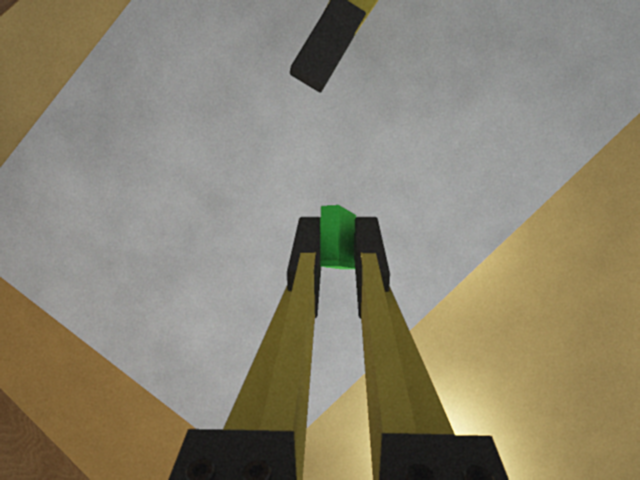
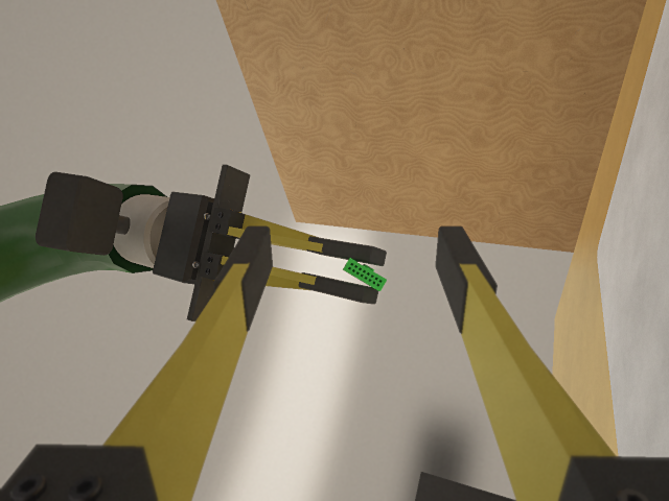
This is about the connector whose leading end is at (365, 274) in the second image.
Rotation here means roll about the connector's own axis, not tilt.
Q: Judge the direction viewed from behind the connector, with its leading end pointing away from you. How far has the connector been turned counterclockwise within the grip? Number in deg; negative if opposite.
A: 18
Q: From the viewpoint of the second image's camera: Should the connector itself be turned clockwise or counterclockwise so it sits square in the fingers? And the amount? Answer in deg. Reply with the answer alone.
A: Counterclockwise, 18 degrees
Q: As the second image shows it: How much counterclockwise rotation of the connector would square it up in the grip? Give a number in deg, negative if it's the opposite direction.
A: 18
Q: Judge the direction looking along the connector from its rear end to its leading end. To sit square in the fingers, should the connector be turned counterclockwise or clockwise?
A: Clockwise
